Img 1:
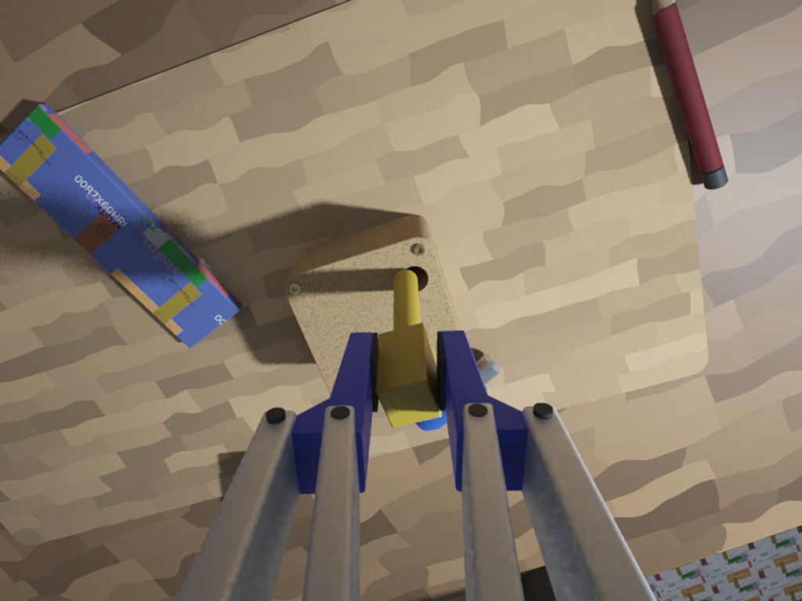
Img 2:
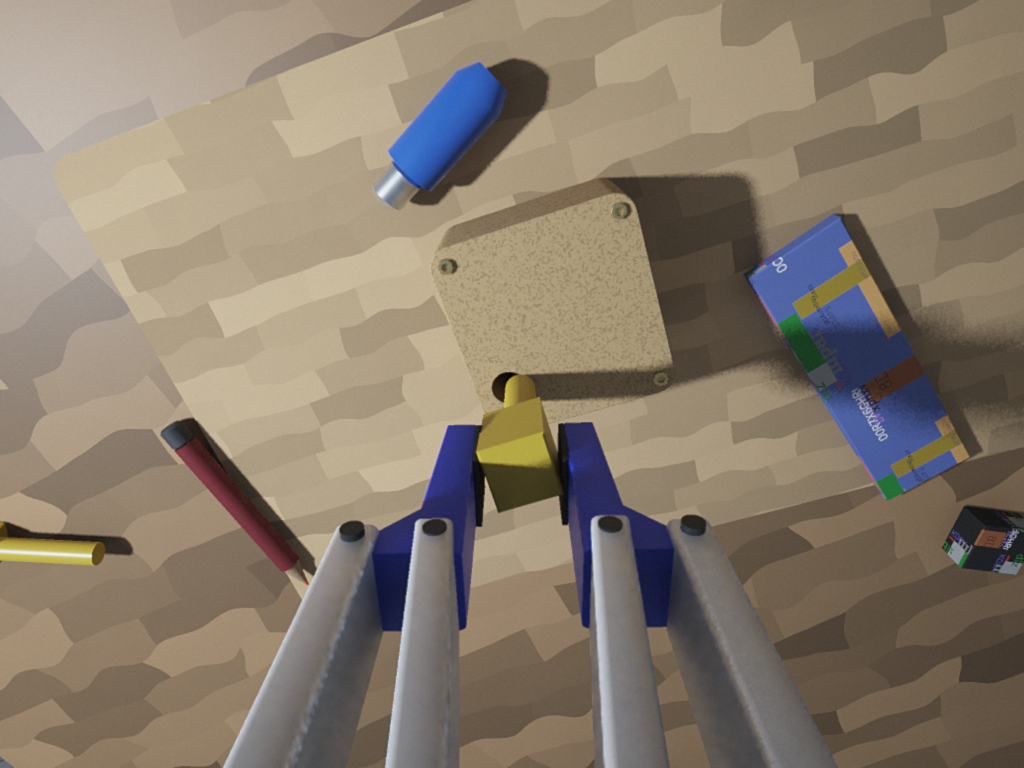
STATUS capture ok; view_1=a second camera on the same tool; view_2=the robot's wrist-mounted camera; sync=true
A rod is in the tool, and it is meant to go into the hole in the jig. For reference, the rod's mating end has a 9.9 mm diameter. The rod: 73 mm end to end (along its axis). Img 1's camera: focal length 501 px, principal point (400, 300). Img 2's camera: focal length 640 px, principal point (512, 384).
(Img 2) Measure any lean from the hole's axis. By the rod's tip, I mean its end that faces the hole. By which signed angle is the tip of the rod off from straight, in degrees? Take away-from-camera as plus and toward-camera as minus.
+10°

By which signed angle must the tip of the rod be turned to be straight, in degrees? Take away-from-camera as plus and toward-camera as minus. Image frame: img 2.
-10°

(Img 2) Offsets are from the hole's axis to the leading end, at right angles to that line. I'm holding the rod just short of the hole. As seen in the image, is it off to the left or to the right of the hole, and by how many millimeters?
To the right, 3.8 mm

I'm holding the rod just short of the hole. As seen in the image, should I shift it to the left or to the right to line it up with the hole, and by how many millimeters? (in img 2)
To the left, 3.8 mm

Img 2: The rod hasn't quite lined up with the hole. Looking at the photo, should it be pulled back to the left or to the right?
It should be pulled back to the left.
